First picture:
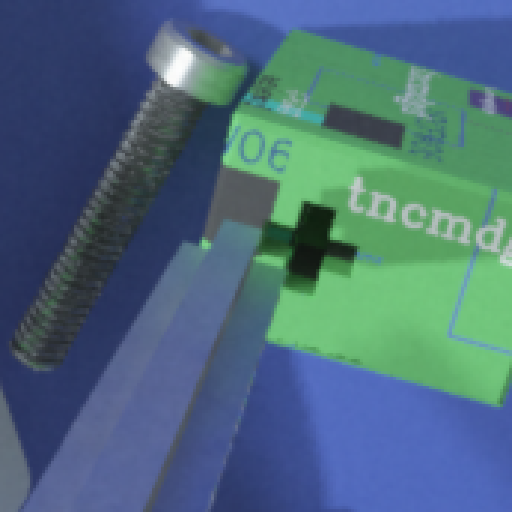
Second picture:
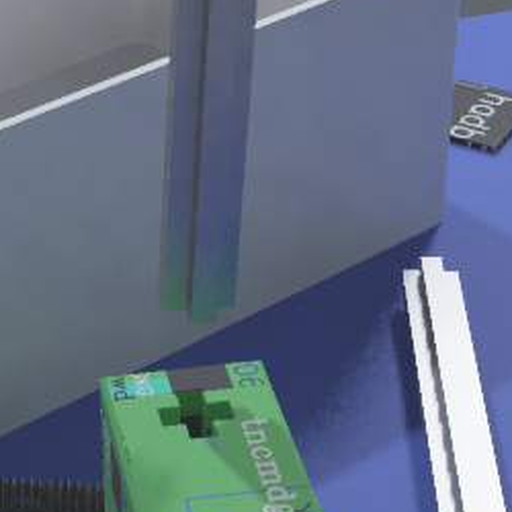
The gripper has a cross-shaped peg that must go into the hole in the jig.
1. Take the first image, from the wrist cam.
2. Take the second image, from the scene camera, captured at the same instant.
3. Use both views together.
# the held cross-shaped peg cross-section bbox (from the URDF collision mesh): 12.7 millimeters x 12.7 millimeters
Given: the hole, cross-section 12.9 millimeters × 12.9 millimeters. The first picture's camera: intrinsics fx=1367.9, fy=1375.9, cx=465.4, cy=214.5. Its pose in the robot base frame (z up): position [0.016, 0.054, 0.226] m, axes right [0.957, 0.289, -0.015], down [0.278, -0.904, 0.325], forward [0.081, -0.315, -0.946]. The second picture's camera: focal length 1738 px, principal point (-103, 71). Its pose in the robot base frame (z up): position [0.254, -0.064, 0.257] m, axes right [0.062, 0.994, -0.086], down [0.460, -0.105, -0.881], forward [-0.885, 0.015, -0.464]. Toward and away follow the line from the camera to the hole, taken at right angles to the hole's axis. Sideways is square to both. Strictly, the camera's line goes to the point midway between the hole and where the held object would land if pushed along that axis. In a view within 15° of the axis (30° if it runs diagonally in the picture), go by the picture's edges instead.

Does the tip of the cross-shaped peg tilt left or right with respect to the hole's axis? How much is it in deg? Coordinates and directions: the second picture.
3.2 degrees left
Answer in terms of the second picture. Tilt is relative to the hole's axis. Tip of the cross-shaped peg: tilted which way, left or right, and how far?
3.2° to the left
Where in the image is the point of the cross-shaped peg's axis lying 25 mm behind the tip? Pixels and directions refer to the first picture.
(194, 352)
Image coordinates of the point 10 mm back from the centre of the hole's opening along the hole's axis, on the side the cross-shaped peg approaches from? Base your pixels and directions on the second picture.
(195, 367)
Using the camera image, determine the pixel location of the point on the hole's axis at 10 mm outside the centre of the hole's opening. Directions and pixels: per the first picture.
(298, 277)
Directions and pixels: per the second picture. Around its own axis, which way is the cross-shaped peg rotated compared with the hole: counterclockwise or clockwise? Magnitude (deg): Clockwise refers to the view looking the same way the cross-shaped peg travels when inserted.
0.1 degrees counterclockwise
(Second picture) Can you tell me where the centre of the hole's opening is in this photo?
(196, 413)
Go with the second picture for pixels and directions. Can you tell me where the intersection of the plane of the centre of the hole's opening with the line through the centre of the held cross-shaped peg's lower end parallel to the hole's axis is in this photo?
(196, 385)
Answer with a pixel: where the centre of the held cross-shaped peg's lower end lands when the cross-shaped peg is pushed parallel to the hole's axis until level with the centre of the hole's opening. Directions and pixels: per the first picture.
(255, 221)
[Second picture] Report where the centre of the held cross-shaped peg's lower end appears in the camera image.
(195, 301)
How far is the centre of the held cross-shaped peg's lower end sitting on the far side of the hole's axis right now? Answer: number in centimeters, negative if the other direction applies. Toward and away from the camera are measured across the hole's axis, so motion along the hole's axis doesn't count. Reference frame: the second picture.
+0.78
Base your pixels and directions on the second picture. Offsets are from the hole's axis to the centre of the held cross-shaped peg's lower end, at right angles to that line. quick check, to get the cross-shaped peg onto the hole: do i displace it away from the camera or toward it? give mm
toward the camera, 7.8 mm
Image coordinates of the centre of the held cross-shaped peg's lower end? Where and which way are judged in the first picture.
(230, 273)
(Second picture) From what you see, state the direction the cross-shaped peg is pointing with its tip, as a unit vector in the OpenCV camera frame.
[0.03, 0.88, 0.48]
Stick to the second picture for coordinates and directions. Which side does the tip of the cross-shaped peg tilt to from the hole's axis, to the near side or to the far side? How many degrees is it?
0.4 degrees to the far side
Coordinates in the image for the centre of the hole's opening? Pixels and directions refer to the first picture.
(308, 249)
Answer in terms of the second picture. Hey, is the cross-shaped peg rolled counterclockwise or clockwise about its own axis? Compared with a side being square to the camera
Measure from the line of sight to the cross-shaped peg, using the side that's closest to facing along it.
Counterclockwise
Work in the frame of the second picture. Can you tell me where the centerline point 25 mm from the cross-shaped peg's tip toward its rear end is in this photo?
(203, 181)
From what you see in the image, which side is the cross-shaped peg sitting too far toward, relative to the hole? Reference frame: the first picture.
The left
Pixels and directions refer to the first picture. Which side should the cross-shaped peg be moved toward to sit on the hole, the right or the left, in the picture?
right
